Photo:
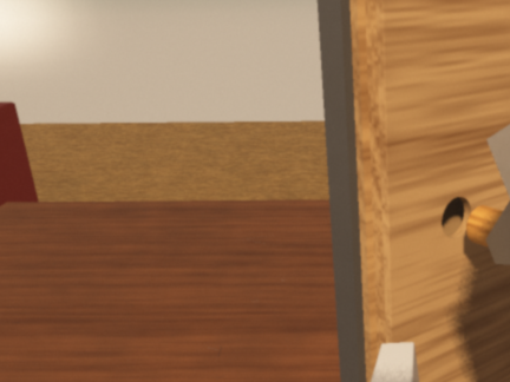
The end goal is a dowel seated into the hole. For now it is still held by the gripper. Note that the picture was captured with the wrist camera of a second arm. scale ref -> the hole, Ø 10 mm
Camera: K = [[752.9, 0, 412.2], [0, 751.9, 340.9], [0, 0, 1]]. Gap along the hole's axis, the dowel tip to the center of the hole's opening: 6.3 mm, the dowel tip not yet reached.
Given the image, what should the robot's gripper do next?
It's lined up and straight, so guide it straight in.

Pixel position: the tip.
[476, 223]

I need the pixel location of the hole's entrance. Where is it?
[456, 217]

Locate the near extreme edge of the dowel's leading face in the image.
[467, 220]

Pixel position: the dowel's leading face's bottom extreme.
[472, 237]

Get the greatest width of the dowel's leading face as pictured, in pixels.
29 px

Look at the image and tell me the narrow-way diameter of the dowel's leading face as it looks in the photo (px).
18 px

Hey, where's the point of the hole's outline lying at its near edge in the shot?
[443, 213]

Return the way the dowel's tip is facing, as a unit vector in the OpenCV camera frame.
[-0.68, -0.33, 0.66]

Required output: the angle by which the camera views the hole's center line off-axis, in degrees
49°

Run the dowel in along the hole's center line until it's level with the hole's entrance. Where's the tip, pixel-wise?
[456, 217]

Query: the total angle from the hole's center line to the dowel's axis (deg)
0°
